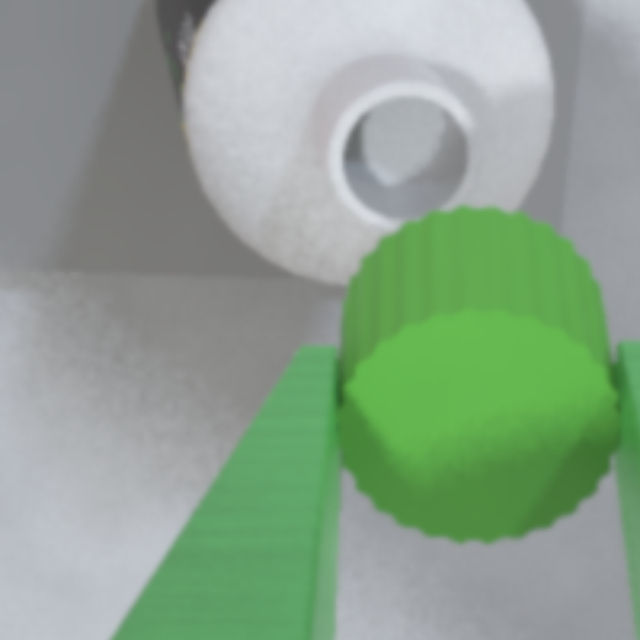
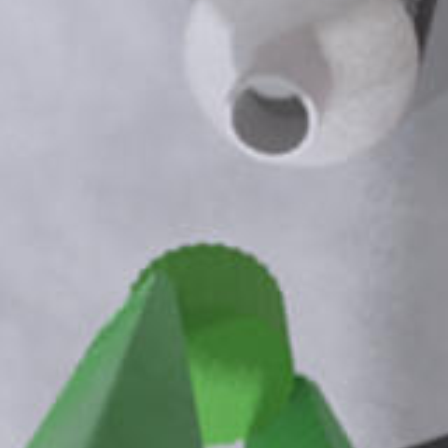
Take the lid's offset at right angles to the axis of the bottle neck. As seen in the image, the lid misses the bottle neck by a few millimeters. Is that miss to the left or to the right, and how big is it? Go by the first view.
To the left, 3.6 mm
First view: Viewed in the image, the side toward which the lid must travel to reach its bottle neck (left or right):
Right
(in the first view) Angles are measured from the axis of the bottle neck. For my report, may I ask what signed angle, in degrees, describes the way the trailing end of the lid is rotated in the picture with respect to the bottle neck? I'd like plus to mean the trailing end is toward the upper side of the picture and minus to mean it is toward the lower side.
-13°
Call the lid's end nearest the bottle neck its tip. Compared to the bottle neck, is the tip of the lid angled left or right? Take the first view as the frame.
Right.
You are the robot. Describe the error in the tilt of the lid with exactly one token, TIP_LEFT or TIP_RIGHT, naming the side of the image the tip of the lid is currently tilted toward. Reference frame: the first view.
TIP_RIGHT
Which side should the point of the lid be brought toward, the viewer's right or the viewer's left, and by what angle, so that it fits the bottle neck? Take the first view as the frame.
The viewer's left, 9°
